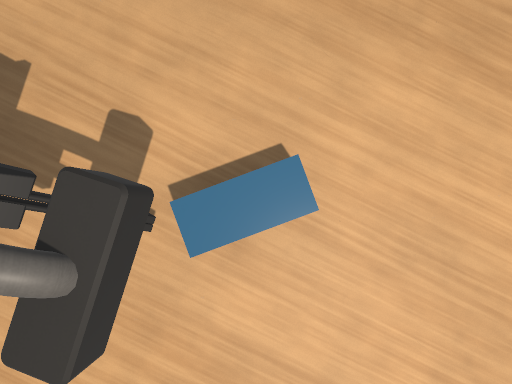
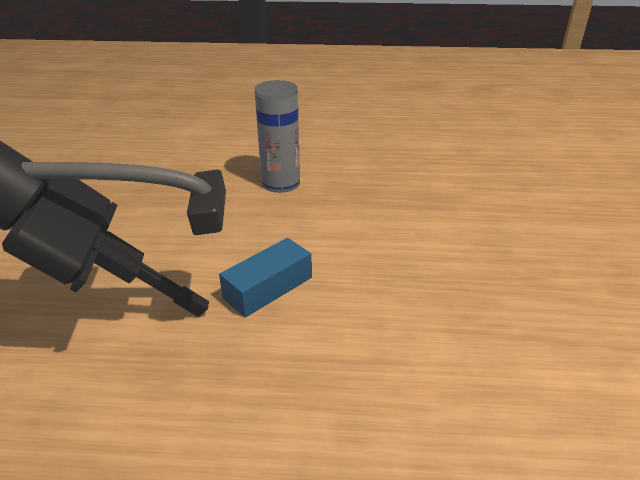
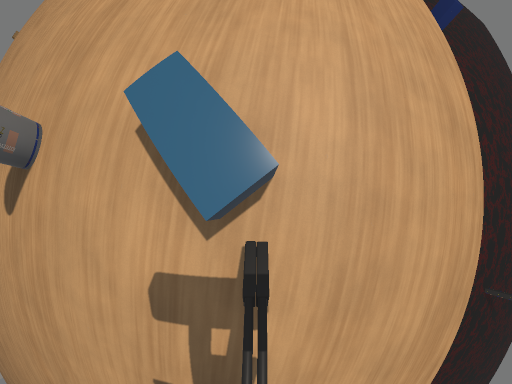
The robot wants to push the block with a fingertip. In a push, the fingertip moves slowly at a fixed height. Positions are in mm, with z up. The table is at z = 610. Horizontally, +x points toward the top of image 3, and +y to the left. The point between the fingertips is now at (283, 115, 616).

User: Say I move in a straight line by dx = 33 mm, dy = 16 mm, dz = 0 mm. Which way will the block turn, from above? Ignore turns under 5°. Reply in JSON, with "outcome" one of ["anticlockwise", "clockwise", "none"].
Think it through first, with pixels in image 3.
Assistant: The push goes from (256, 249) to (228, 188).
In image 3, it goes mostly up.
The center of mass is at (195, 130). Projected to the push's height, it's at (200, 137).
The push's line passes through the center of mass.
Pushing up, through the center of mass, slides it with almost no turn.
Answer: {"outcome": "none"}
